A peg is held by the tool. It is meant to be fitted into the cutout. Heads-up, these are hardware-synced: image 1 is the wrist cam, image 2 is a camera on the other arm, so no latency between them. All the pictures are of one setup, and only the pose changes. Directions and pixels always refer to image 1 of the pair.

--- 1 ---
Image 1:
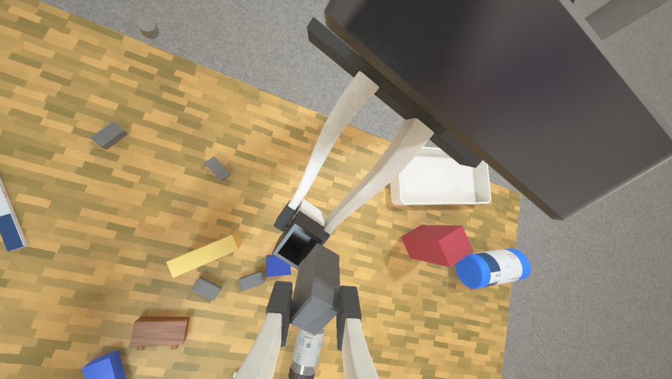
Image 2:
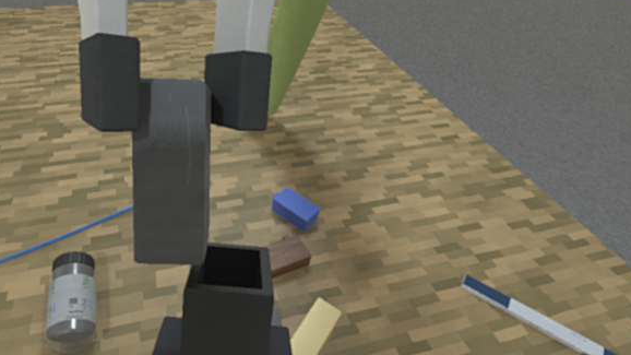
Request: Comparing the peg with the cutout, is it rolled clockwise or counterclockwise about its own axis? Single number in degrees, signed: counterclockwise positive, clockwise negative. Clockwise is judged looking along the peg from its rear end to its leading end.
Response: 2
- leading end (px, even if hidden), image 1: x=319, y=259
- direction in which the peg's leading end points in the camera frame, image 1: [0.03, -0.41, 0.91]

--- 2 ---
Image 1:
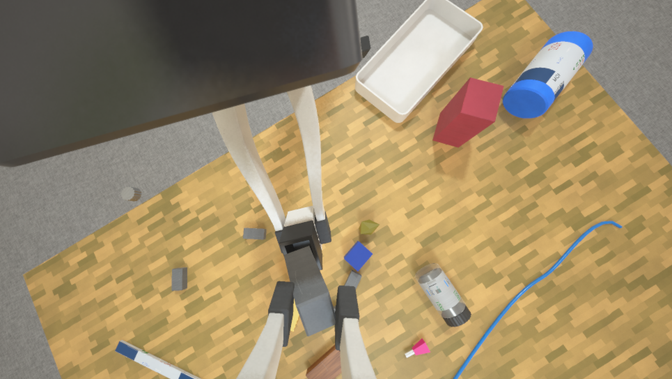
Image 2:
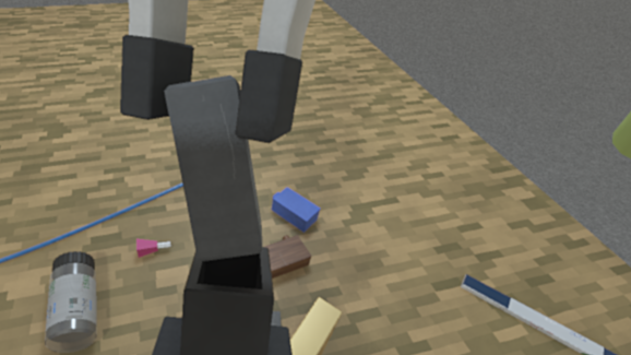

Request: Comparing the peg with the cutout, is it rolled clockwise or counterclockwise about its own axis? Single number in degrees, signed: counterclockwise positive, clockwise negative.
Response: -1
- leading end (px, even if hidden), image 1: x=300, y=263
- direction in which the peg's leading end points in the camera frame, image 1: [-0.30, -0.34, 0.89]

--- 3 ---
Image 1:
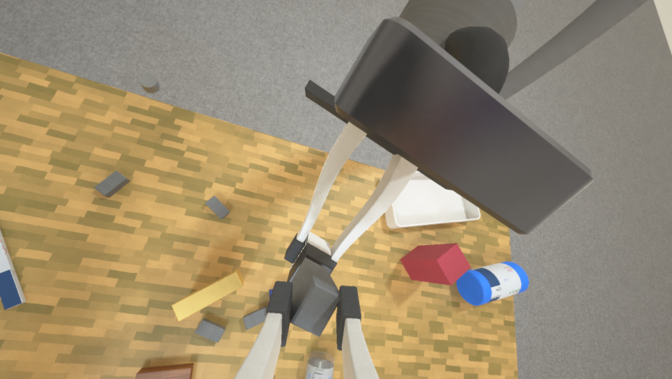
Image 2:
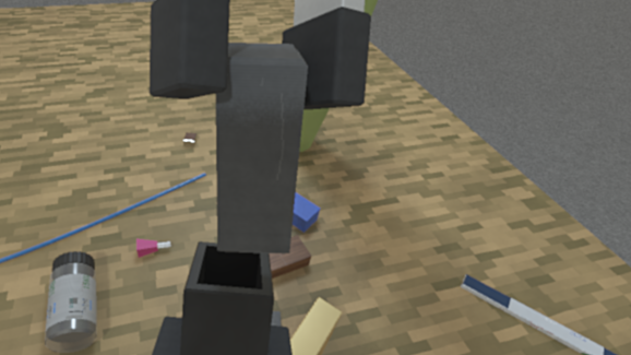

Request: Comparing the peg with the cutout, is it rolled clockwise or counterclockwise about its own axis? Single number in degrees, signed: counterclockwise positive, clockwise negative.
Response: 0
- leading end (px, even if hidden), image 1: x=307, y=277
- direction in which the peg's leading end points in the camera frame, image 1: [-0.20, -0.03, 0.98]

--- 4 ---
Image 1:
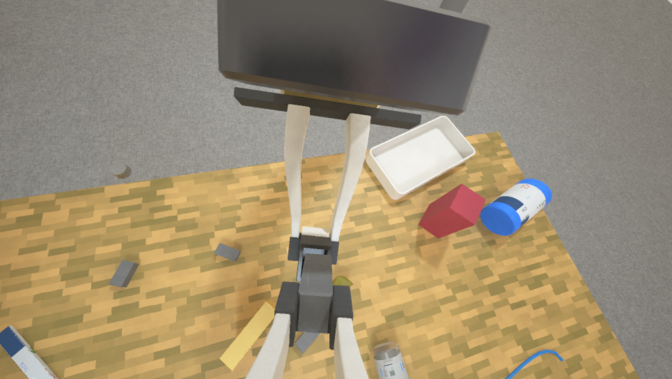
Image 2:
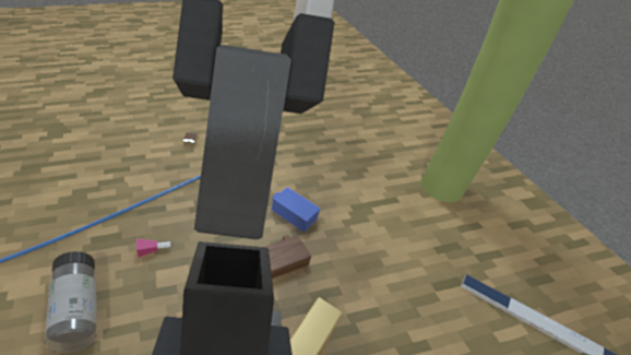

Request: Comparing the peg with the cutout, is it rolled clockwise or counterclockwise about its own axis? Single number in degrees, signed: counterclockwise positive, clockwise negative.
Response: 3
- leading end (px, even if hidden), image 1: x=317, y=269
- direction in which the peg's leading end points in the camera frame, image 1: [0.00, -0.20, 0.98]

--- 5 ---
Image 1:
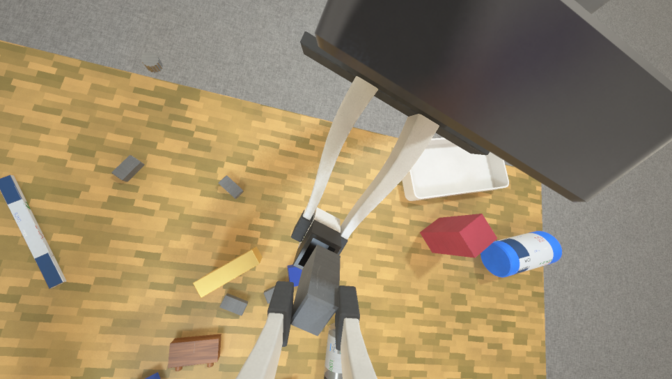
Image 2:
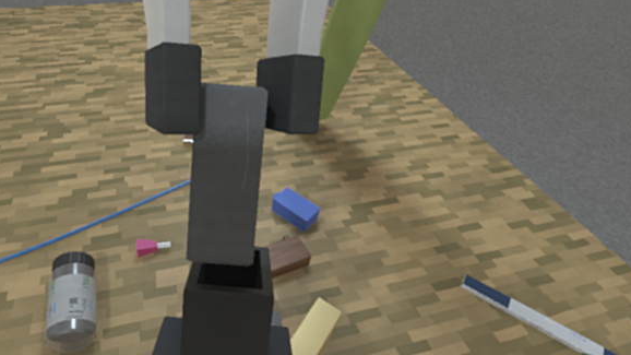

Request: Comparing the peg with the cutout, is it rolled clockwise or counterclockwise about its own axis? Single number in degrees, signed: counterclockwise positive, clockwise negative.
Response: 1
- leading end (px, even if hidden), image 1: x=321, y=261
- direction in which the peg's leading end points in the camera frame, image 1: [0.07, -0.36, 0.93]
